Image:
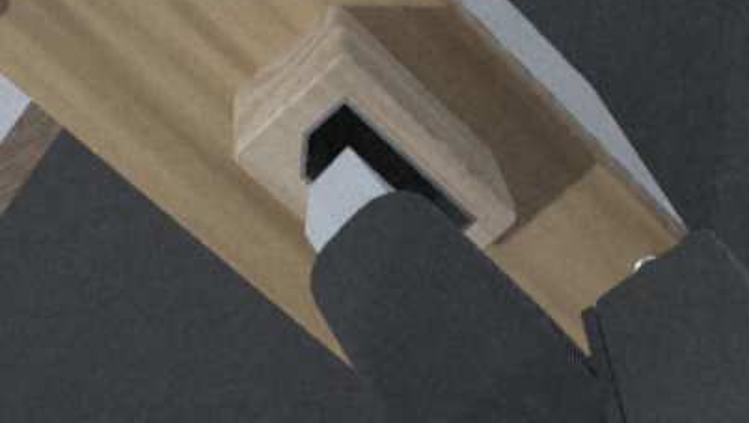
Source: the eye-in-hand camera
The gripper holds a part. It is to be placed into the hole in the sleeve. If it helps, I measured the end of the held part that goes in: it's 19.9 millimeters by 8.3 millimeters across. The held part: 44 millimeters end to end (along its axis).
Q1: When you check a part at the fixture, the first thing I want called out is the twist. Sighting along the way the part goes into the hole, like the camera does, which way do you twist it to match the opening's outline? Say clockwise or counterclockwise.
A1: counterclockwise

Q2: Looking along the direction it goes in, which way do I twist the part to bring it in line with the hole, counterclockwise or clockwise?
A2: Twist it 2° counterclockwise.

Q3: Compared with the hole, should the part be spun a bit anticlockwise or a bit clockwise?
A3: anticlockwise

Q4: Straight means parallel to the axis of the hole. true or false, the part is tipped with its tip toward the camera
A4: false

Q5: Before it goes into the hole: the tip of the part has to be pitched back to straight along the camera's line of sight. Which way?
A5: Toward the lens

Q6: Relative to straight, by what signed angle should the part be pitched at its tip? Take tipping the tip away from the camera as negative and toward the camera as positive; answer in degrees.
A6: +2°

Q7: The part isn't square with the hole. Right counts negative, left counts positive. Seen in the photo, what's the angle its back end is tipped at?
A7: -14°

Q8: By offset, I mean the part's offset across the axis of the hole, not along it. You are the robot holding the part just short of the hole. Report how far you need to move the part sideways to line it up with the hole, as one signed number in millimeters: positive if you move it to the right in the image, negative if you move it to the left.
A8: +1 mm

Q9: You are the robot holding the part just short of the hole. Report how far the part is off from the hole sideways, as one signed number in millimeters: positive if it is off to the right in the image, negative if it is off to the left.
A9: -1 mm

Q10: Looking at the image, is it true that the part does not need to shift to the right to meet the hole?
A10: No

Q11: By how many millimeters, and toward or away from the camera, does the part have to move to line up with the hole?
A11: 5 mm away from the camera.

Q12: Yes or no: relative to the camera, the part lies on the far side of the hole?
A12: No

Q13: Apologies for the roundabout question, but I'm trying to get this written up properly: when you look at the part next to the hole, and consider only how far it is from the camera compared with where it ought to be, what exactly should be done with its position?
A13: Move it farther from the camera
